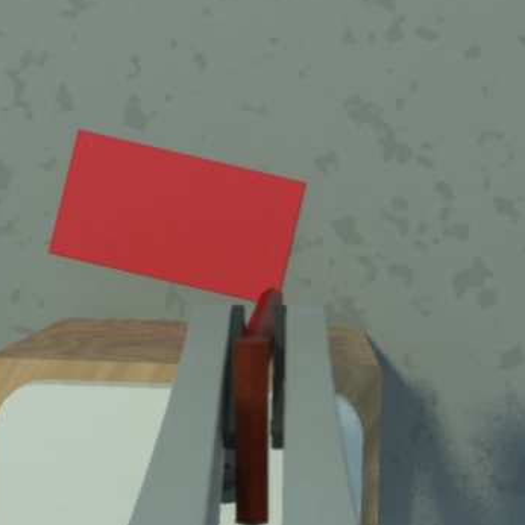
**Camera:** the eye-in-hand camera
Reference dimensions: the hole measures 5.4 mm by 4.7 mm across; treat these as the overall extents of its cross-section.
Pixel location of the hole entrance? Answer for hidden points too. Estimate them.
(225, 478)
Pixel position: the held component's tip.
(272, 298)
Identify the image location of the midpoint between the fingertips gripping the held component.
(259, 314)
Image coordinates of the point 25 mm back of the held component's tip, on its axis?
(265, 320)
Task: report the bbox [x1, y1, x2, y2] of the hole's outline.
[212, 464, 237, 491]
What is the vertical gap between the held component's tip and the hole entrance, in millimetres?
3.4
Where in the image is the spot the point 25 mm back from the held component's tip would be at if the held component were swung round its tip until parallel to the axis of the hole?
(266, 320)
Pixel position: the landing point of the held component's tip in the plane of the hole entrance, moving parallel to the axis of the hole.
(272, 296)
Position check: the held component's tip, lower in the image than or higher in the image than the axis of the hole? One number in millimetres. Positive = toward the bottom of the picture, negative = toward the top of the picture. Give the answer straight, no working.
-33.7
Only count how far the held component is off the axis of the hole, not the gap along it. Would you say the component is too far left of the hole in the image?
No
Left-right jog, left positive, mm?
8.9 mm
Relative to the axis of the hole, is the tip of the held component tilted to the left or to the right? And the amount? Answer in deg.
1° right
